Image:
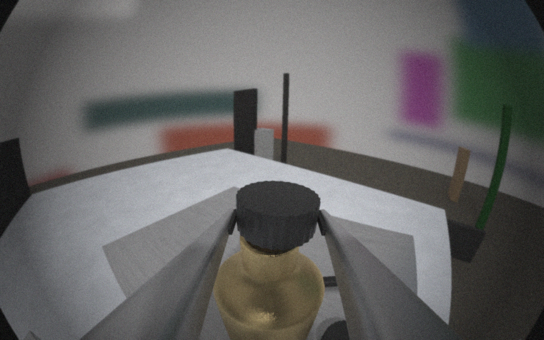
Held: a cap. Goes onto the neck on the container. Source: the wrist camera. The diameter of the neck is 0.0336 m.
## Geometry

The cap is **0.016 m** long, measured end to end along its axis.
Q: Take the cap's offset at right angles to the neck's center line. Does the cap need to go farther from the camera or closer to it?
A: Farther from the camera, by 5.1 mm.
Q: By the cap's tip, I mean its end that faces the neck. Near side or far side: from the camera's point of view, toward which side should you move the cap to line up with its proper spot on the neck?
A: Far side
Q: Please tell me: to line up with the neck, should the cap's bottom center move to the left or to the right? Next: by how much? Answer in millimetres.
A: left, 3.1 mm
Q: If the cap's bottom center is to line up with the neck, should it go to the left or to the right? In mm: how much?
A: left, 3.1 mm
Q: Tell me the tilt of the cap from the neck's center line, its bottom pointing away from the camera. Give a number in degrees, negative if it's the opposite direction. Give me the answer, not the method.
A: -1
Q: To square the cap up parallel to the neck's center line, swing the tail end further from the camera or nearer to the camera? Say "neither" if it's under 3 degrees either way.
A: neither
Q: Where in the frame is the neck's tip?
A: [270, 235]
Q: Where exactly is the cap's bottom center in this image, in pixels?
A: [276, 224]
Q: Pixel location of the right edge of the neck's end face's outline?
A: [299, 235]
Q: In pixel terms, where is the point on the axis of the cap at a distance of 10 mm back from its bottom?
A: [277, 207]
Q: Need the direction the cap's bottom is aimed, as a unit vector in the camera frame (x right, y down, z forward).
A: [-0.05, 0.96, 0.29]
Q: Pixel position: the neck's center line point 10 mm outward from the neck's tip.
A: [270, 220]
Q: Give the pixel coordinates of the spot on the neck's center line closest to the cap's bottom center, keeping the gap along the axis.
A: [270, 219]
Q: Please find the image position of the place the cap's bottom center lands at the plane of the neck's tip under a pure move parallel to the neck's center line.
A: [275, 241]
